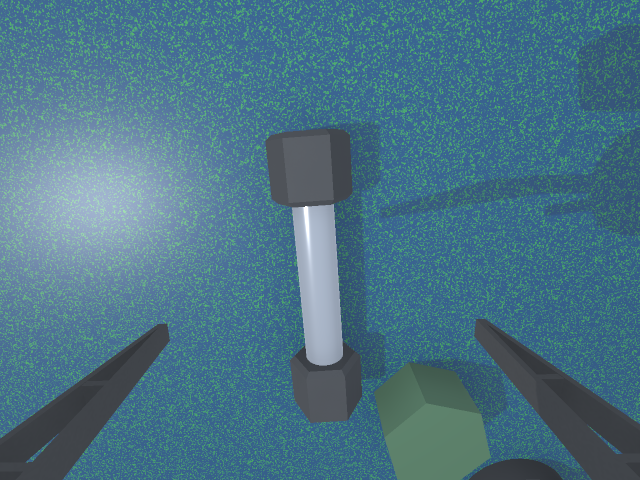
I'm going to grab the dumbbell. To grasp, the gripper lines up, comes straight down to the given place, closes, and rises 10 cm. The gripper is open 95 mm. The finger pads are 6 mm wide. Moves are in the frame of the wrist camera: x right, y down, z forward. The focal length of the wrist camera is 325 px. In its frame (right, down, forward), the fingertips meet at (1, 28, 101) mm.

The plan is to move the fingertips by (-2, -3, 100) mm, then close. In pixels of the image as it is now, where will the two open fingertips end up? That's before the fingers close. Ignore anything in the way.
(241, 281) and (395, 279)

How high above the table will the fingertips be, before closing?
18 mm

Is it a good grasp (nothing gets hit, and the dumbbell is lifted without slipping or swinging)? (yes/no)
yes

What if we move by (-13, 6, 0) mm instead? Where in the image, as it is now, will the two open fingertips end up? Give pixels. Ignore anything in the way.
(125, 352) and (431, 348)

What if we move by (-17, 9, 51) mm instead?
(184, 320) and (387, 317)

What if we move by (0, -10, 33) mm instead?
(205, 284) and (437, 280)

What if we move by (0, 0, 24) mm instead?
(197, 314) and (445, 311)

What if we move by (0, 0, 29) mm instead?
(202, 311) and (440, 307)

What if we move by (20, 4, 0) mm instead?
(231, 344) and (538, 339)
